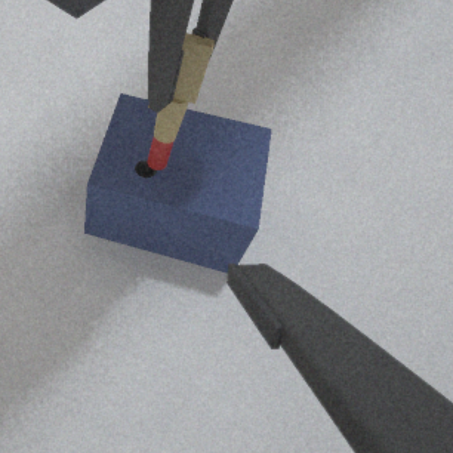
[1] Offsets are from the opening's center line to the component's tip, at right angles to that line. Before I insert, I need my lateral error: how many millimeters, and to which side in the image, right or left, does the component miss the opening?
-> 3.9 mm, right
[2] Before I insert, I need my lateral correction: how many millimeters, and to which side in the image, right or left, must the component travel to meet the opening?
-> 3.9 mm, left
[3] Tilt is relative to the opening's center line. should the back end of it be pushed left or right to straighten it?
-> left
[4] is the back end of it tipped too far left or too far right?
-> right
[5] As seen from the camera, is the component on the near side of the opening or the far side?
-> far
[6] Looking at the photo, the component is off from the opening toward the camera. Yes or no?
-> No
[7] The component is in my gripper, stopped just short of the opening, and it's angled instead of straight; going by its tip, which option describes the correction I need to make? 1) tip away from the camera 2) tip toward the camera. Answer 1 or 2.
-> 1
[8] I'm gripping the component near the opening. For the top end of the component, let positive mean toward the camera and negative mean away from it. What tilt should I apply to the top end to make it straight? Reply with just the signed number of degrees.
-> 10
